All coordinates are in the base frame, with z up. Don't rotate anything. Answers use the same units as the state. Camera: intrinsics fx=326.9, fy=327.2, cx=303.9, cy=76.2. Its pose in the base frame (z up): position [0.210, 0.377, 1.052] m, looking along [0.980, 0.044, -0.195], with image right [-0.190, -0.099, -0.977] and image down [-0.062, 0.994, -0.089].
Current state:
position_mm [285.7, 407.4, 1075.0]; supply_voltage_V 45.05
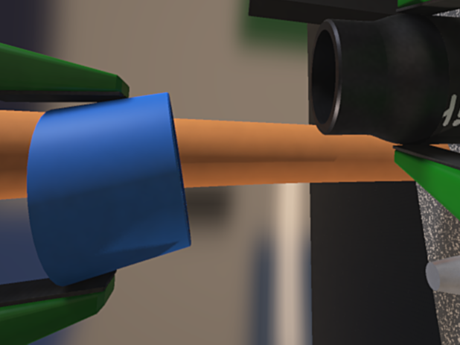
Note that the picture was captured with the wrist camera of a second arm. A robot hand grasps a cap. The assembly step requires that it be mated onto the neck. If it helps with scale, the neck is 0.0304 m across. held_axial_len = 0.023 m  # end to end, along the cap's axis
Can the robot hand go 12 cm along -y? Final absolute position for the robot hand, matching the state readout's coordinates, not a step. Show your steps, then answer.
Now at [285.7, 407.4, 1075.0]
Move by [0.0, -120.0, 0.0]
x: 285.7 + 0.0 = 285.7
y: 407.4 - 120.0 = 287.4
z: 1075.0 + 0.0 = 1075.0
So: [285.7, 287.4, 1075.0]
